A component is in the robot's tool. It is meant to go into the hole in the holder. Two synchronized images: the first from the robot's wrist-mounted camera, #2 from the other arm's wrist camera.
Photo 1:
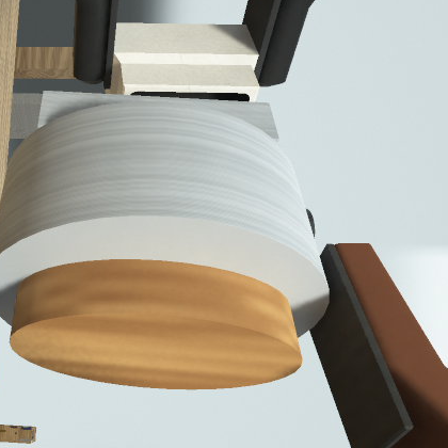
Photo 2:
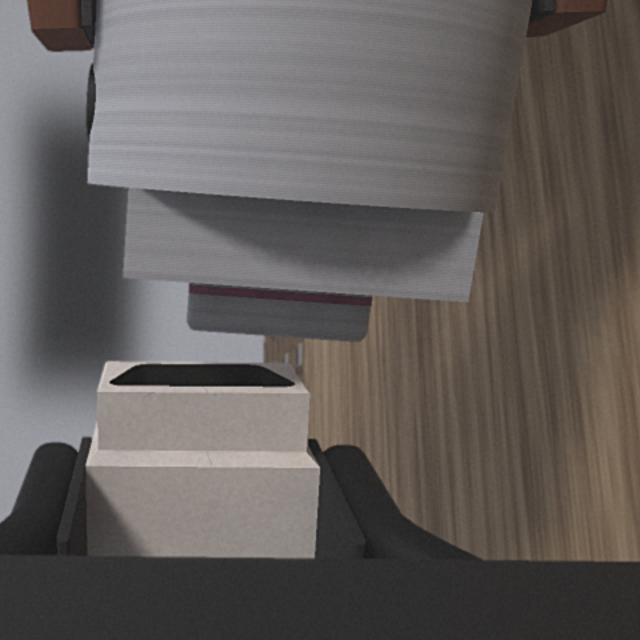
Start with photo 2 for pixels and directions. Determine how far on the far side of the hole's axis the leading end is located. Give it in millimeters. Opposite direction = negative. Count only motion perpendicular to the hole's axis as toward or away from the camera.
-0.1
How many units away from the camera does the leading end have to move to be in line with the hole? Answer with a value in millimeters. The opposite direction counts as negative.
+0.1
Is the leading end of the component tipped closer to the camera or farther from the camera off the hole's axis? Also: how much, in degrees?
Closer, 1°
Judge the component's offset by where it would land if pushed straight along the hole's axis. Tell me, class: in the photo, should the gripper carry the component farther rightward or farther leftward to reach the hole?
It should carry it farther leftward.
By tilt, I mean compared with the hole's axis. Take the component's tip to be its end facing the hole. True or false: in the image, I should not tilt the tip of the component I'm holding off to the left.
True
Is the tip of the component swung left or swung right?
It's swung left.
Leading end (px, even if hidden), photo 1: [144, 128]
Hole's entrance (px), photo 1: [185, 114]
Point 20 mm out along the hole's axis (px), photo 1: [199, 177]
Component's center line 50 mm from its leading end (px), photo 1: [152, 339]
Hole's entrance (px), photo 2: [200, 374]
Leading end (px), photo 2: [271, 328]
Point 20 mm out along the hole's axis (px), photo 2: [203, 230]
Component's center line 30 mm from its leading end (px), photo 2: [296, 97]
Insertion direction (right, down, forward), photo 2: [0.00, 0.98, 0.21]
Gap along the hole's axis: 6.9 mm
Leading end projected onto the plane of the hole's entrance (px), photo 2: [269, 377]
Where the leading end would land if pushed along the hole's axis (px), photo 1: [141, 108]
